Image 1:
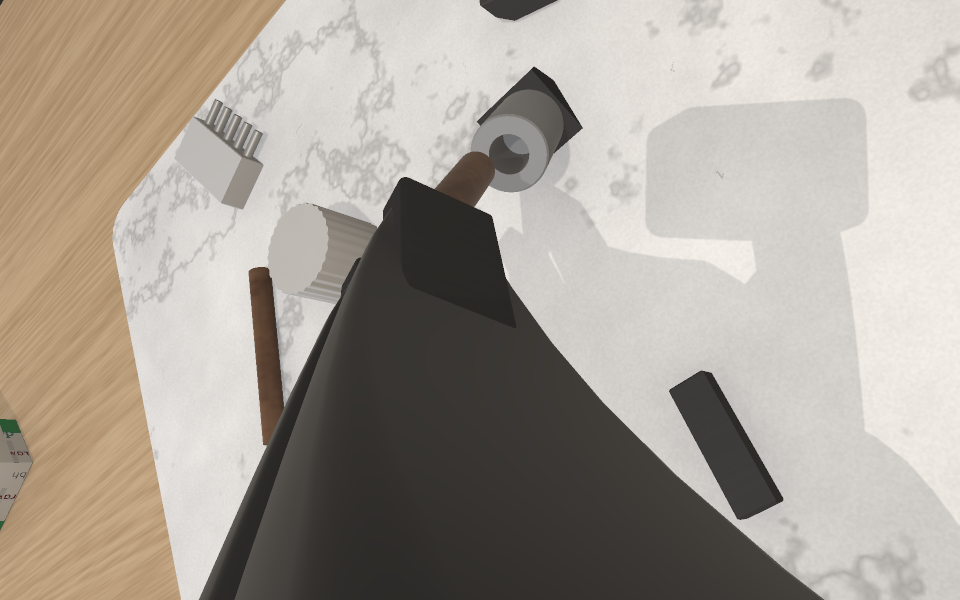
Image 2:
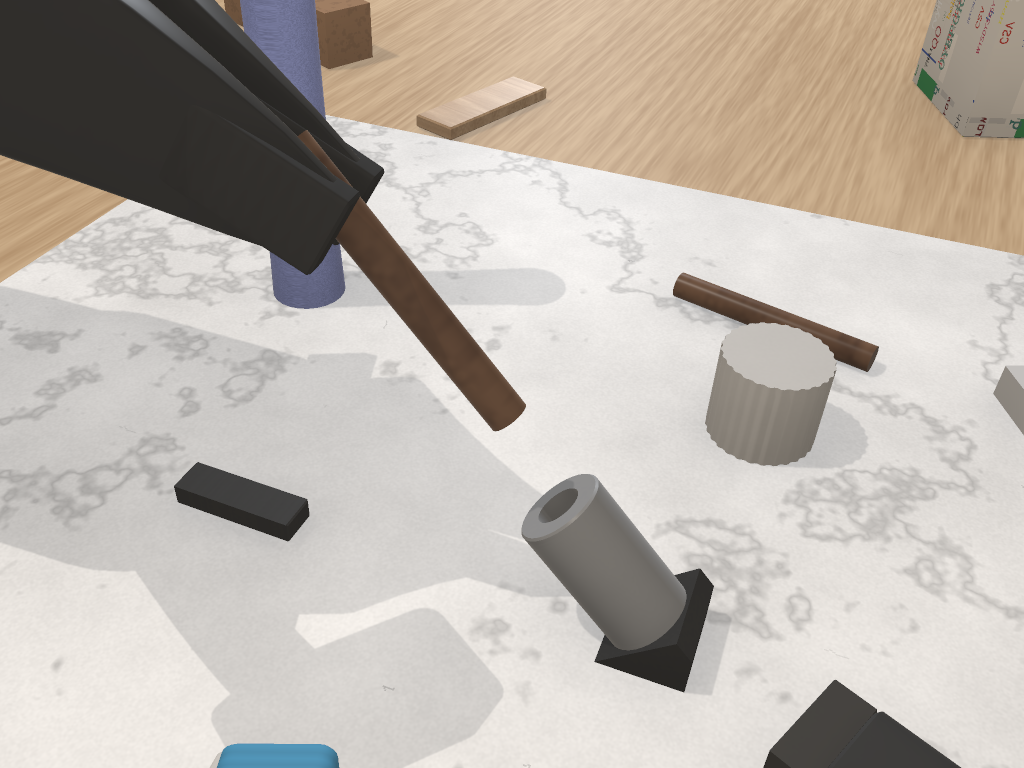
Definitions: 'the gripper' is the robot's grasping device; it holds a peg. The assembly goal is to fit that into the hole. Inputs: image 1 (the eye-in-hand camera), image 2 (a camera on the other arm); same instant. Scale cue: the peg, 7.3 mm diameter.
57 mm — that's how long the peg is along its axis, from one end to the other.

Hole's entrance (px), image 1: (508, 154)
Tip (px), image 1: (476, 170)
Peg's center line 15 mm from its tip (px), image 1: (458, 193)
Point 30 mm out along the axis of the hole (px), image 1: (480, 197)
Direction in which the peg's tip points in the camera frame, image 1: [0.21, -0.42, 0.88]
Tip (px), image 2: (509, 417)
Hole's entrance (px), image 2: (558, 505)
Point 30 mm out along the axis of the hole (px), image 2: (455, 379)
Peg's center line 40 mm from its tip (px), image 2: (359, 232)
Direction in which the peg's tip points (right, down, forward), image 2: [0.60, 0.75, 0.29]
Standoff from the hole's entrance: 19.3 mm
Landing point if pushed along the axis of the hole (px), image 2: (573, 497)
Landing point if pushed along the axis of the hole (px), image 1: (495, 145)
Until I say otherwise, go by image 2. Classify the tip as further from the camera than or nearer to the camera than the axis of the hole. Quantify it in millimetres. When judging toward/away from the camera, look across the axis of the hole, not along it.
Nearer, 1.6 mm
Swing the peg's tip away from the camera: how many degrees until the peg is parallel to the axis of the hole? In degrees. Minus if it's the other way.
0
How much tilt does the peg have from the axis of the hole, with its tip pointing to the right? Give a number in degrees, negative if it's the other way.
0
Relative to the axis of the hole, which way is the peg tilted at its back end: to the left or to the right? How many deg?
0 deg
